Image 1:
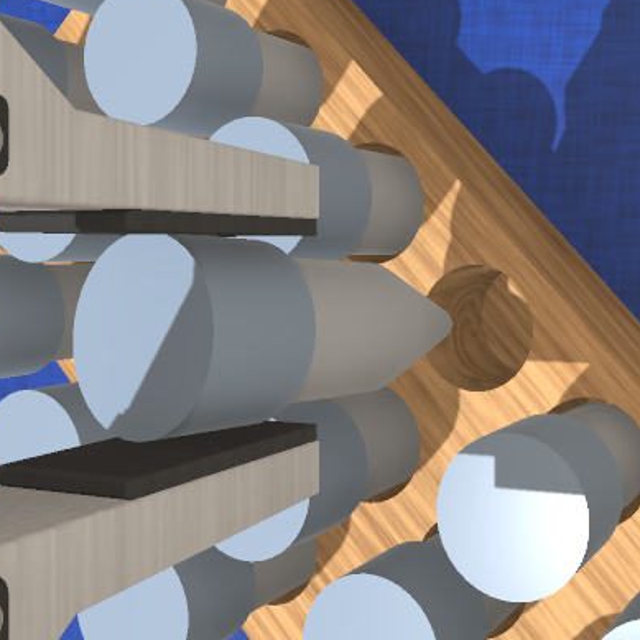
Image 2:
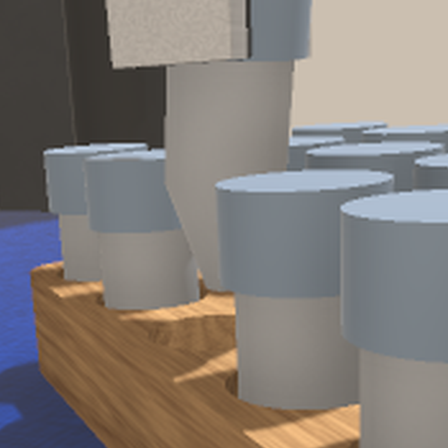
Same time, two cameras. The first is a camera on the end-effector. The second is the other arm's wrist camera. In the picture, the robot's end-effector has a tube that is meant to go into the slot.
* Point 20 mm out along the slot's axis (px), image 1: [414, 339]
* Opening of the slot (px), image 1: [475, 328]
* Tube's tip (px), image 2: [220, 286]
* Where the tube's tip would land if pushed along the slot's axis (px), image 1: [466, 320]
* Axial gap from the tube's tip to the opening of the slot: 9.0 mm
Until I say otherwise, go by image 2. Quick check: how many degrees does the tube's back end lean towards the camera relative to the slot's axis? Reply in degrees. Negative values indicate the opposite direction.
+6
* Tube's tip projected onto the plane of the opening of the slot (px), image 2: [222, 333]
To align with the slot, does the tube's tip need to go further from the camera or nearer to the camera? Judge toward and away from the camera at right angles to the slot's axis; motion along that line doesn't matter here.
Further
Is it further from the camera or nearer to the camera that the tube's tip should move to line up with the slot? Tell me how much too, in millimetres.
Further, 2.1 mm
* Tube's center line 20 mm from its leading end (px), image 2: [225, 178]
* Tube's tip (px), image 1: [440, 324]
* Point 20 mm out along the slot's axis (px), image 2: [210, 225]
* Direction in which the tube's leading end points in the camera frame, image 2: [-0.01, 0.93, 0.38]
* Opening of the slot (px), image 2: [215, 331]
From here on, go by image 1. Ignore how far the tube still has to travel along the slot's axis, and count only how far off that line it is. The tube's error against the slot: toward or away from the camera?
Away
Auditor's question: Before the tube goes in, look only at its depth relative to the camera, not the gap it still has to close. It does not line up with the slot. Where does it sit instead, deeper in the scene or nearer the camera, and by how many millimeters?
Deeper in the scene, 1.7 mm
